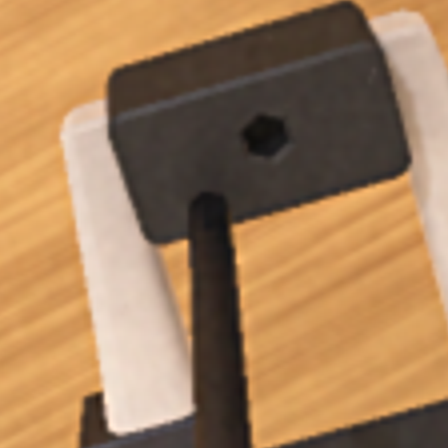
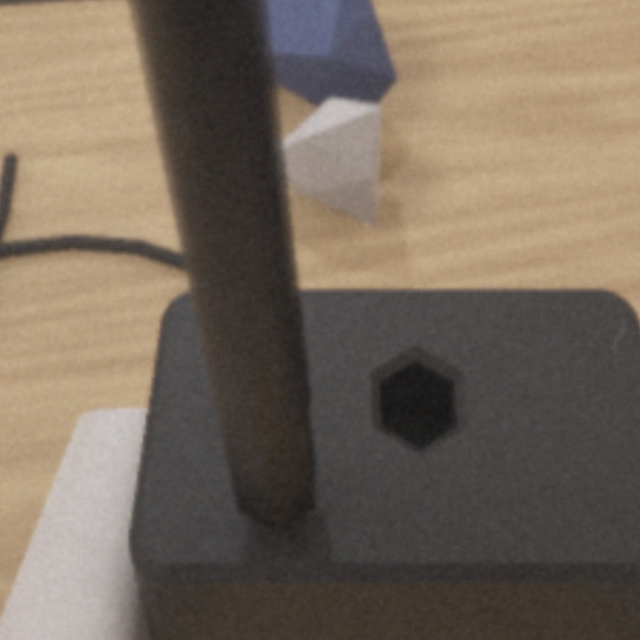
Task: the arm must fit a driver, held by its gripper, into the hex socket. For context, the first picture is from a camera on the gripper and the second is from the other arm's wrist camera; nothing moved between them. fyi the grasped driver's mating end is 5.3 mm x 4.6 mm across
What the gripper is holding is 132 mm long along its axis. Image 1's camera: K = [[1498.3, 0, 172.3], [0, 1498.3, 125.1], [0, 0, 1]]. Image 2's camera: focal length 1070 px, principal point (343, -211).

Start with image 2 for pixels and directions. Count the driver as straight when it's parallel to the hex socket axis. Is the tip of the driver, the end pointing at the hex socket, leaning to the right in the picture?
Yes
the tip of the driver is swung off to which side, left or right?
right
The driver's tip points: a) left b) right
b
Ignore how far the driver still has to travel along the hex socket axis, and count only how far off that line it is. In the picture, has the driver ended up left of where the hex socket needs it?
Yes
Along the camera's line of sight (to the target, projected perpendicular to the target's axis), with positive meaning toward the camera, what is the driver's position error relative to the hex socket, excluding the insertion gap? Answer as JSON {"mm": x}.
{"mm": 6.0}
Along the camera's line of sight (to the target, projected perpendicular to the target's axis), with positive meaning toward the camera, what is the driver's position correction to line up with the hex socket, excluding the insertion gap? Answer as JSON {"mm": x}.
{"mm": -6.0}
